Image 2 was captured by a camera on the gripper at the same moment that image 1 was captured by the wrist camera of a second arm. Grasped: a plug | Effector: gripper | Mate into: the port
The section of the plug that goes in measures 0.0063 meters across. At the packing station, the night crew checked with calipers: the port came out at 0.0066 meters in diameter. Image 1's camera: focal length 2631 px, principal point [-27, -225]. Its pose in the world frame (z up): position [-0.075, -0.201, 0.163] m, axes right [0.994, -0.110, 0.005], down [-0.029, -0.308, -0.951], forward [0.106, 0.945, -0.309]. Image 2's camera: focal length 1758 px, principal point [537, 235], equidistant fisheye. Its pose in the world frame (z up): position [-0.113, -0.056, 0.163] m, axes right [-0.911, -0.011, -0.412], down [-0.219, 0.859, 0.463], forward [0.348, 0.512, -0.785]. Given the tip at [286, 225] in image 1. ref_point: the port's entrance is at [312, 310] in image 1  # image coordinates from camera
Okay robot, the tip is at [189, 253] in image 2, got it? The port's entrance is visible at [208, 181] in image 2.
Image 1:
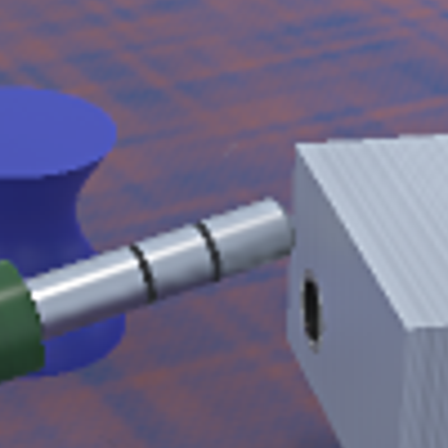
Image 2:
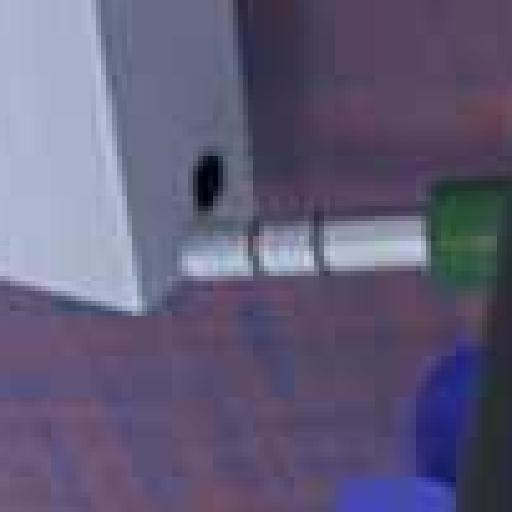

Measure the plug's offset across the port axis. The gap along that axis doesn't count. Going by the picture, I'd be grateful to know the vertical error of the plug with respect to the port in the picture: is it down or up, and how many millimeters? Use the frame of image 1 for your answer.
Up, 8.9 mm
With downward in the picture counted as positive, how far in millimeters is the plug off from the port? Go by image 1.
-8.9 mm
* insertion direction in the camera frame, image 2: [-0.91, -0.19, 0.37]
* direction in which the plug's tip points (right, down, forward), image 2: [-0.95, 0.06, 0.32]
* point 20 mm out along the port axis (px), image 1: [124, 324]
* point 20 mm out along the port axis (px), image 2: [365, 213]
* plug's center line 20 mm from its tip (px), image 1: [112, 284]
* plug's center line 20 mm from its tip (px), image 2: [356, 241]
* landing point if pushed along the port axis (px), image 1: [302, 224]
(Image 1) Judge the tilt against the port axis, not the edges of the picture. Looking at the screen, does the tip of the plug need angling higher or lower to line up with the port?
Lower
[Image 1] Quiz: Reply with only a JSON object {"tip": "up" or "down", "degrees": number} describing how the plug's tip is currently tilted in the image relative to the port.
{"tip": "up", "degrees": 14}
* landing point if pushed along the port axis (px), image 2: [175, 250]
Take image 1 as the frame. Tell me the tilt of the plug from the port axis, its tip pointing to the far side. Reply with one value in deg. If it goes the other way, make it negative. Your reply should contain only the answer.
5
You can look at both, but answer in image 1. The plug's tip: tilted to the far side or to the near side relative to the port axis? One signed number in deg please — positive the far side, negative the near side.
5
